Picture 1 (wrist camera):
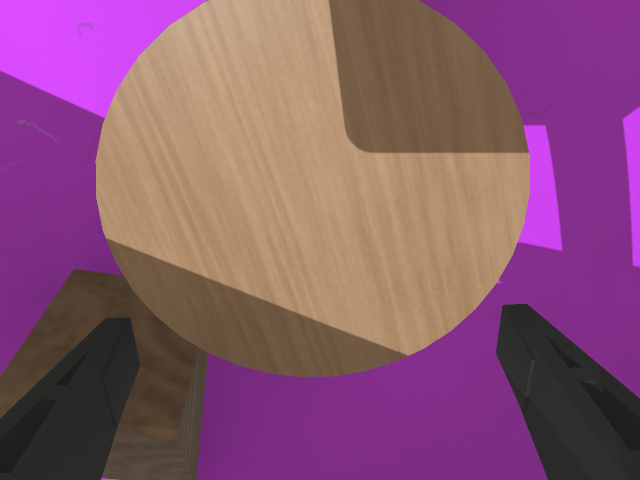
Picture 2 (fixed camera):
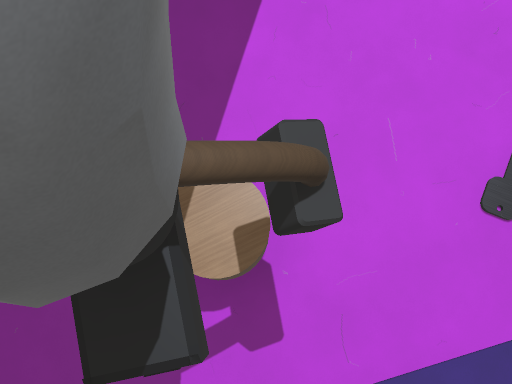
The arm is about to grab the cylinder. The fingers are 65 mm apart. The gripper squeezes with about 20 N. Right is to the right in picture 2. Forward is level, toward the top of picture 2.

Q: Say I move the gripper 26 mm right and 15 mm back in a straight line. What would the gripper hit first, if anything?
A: The cylinder
